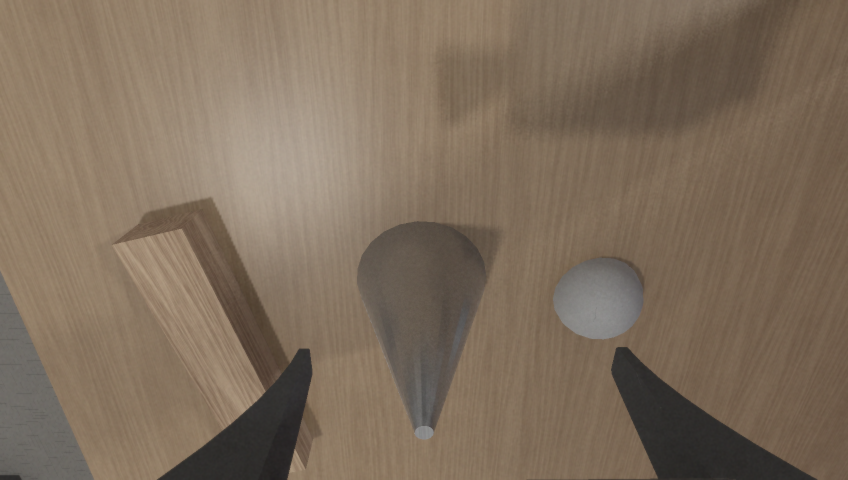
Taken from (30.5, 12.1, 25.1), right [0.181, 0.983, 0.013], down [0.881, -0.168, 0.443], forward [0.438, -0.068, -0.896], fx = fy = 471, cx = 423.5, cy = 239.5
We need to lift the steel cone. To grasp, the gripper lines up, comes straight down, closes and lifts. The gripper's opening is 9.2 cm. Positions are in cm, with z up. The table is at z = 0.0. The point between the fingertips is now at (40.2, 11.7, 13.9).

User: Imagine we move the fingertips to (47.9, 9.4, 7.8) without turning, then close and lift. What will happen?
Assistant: The fingers miss it, and close on air.
